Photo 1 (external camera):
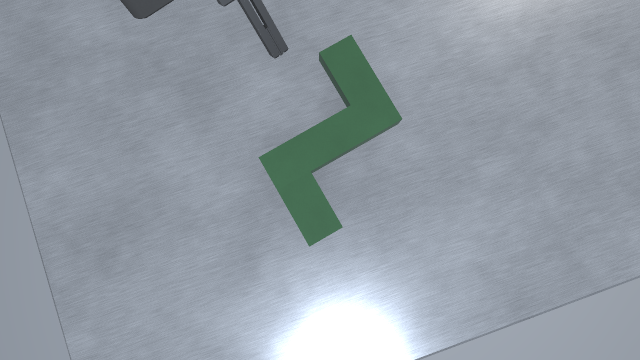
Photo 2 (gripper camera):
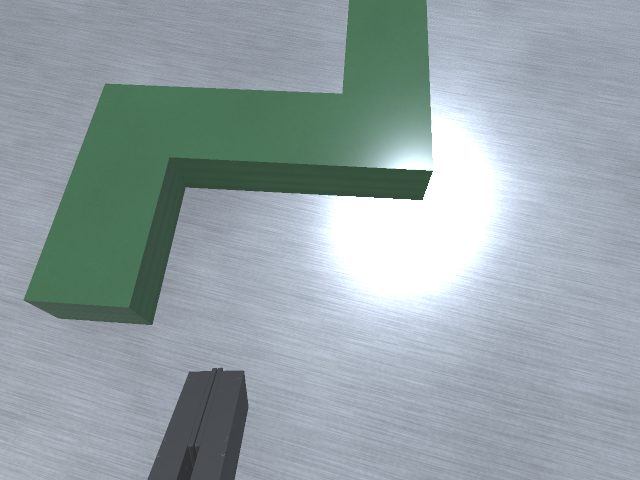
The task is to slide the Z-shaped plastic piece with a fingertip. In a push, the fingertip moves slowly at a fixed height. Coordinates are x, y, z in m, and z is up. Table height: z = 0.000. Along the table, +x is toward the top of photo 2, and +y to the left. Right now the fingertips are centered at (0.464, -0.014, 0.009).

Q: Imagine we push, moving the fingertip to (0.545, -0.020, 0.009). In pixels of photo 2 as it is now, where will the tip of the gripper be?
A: (266, 103)

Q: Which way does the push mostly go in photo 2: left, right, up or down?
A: up

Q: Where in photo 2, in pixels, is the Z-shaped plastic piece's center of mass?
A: (262, 141)

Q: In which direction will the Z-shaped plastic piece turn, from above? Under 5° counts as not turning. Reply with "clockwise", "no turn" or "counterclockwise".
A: no turn
